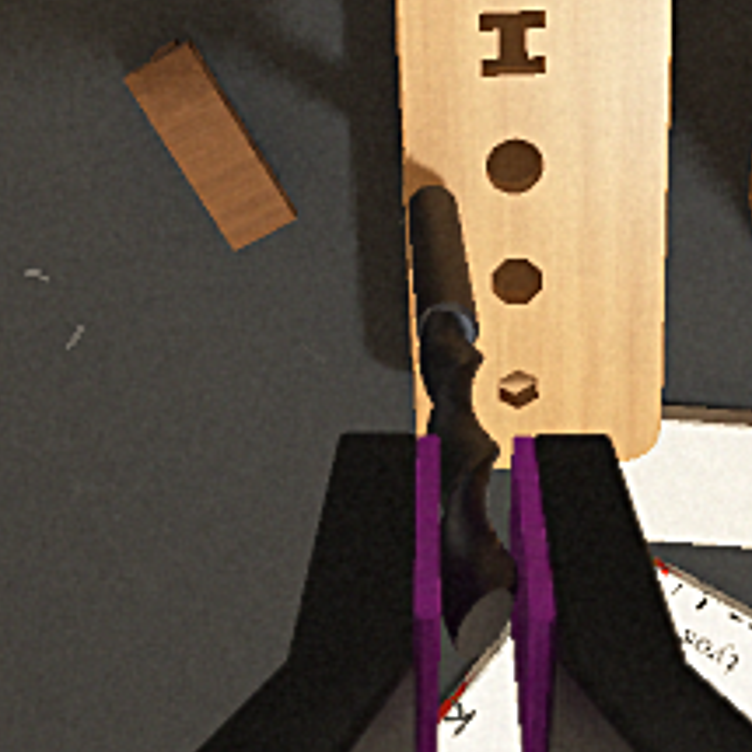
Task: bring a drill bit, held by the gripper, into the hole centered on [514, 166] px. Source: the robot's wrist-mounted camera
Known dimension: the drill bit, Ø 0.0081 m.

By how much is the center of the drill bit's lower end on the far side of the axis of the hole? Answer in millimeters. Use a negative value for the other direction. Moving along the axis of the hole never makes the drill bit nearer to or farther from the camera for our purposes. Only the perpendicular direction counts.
2
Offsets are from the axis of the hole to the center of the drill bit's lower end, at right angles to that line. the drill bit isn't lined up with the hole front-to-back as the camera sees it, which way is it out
back, away from the camera
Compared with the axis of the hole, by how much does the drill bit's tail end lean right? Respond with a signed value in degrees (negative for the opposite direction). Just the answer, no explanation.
0
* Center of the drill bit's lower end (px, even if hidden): (432,206)
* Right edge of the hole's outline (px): (543,160)
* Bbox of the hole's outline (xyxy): [485, 138, 543, 193]
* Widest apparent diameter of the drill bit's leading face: 40 px
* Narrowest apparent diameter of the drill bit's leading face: 37 px
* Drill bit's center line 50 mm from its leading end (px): (451,356)
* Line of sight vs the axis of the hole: 21°
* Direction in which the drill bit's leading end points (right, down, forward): [-0.04, -0.32, 0.95]
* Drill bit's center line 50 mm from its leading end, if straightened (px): (450,356)
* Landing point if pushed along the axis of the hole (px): (431,197)
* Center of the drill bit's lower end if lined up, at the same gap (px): (517,174)
